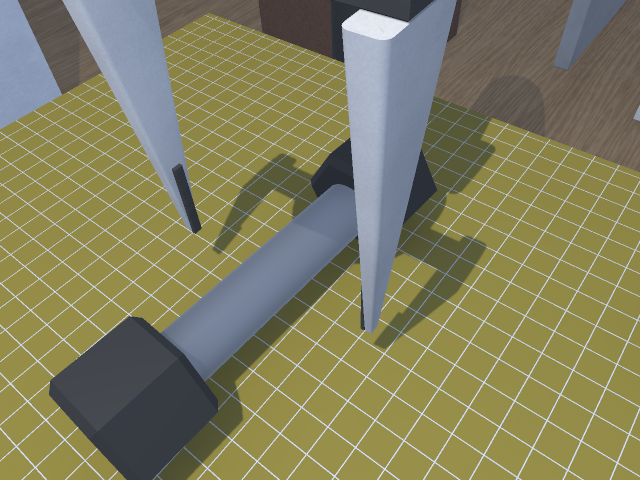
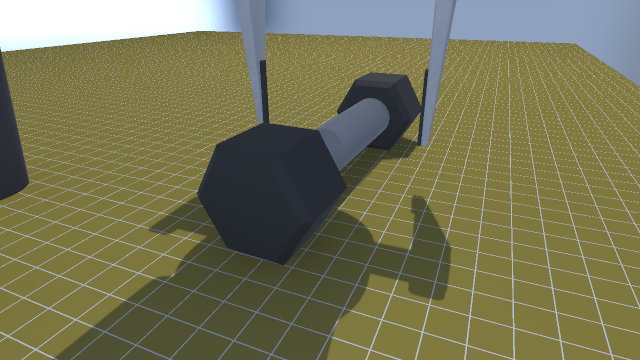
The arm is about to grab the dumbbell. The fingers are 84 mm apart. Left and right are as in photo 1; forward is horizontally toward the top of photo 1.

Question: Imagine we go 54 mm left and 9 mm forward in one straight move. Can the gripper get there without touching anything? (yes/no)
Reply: no
